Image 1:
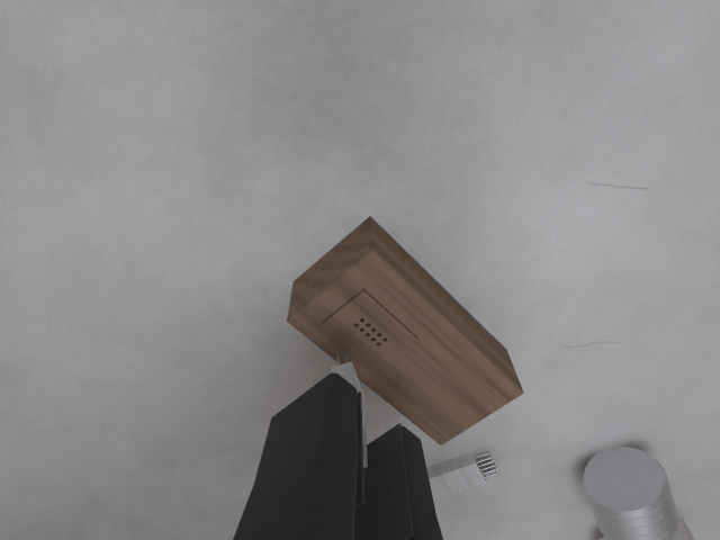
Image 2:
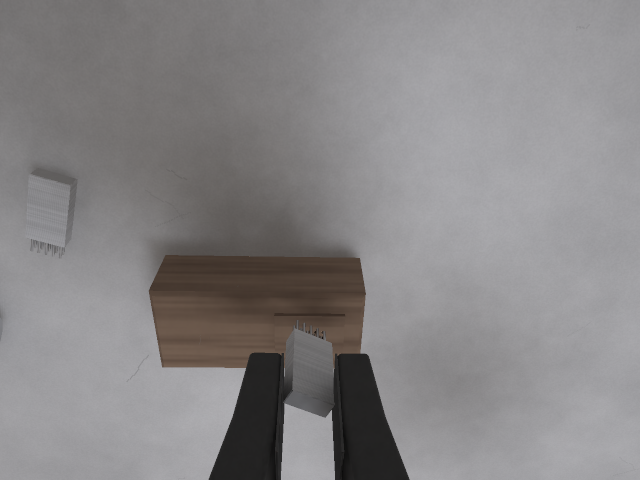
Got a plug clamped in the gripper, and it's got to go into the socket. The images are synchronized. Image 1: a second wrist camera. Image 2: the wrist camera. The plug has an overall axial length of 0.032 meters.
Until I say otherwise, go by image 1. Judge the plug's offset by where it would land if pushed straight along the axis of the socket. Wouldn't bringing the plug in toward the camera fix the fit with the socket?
Yes
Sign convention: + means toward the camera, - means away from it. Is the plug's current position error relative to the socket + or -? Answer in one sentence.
The error is -.
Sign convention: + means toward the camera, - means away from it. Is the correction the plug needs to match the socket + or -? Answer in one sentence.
The correction is +.
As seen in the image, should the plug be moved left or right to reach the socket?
Right
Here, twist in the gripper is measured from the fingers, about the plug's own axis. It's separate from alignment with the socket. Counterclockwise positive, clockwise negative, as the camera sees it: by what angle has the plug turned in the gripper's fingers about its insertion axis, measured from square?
-27°
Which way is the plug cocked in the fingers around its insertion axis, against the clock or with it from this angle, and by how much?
With the clock, 27°
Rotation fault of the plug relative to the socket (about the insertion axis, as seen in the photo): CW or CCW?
CW
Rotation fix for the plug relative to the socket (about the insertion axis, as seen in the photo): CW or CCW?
CCW
